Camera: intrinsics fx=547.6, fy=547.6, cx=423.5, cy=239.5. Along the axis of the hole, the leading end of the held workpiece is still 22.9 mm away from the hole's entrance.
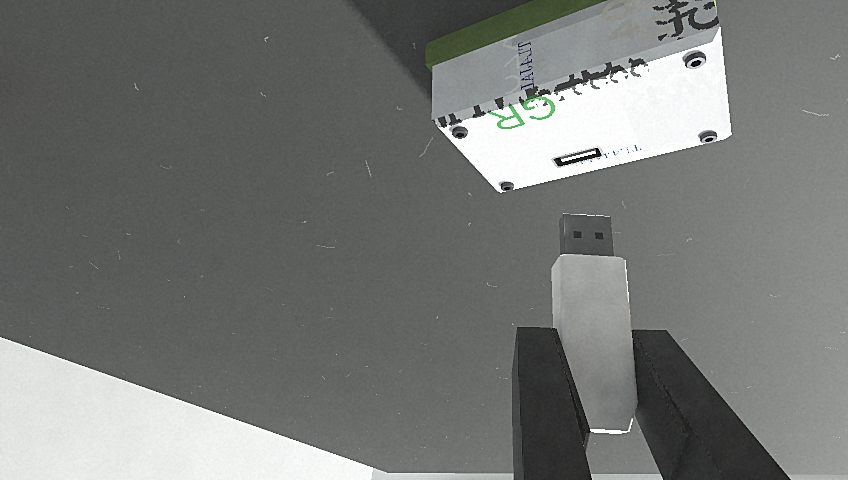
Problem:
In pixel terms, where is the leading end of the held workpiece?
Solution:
[584, 218]

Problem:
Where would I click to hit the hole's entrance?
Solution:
[577, 157]

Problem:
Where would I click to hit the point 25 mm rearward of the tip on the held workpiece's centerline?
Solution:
[590, 314]

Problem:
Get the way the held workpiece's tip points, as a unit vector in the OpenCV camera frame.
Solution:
[0.06, -0.92, 0.39]

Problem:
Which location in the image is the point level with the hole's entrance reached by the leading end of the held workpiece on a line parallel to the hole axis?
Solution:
[576, 141]

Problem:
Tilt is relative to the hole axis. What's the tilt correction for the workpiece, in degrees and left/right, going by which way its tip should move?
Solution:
2.5° left

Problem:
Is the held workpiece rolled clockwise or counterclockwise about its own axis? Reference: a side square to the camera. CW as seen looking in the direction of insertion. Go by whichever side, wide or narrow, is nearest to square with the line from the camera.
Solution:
clockwise

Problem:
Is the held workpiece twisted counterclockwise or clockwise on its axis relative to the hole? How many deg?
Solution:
30.2° clockwise

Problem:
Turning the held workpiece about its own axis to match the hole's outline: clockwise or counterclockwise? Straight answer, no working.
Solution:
counterclockwise

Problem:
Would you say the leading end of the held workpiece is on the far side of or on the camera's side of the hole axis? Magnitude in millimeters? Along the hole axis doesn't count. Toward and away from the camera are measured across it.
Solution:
8.3 mm to the camera's side

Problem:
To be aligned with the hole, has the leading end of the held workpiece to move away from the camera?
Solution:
yes
